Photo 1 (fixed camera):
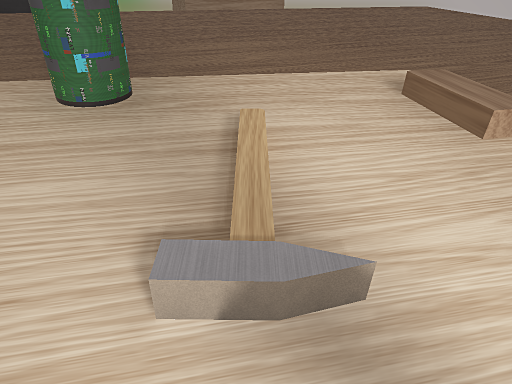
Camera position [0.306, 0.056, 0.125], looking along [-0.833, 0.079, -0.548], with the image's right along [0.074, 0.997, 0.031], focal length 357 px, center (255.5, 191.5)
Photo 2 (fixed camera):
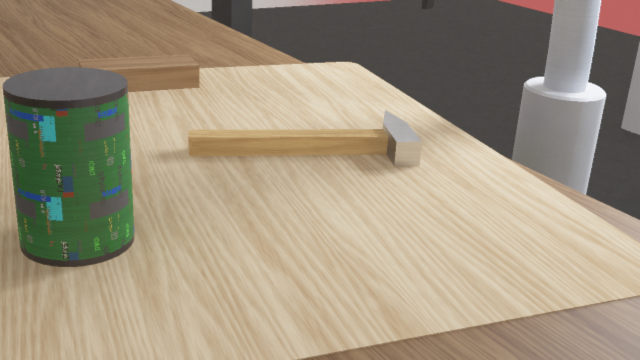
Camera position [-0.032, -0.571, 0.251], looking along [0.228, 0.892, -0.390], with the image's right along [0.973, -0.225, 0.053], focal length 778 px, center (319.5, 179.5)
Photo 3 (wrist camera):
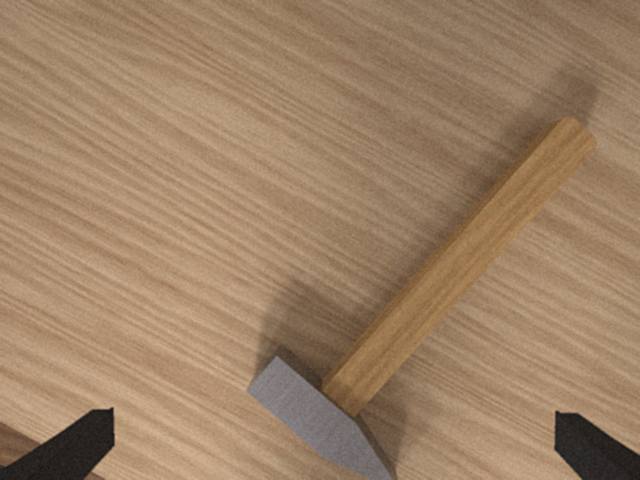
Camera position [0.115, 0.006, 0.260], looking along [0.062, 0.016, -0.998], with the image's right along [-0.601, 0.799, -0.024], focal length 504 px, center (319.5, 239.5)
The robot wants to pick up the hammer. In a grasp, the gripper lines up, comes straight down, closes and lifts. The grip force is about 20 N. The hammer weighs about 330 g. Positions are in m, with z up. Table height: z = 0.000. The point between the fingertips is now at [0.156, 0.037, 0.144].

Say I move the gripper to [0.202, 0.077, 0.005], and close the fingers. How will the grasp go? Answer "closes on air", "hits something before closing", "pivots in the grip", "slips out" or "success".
success

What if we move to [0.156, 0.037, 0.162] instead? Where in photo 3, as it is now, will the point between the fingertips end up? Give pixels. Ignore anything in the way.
[332, 465]

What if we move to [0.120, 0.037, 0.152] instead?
[432, 315]
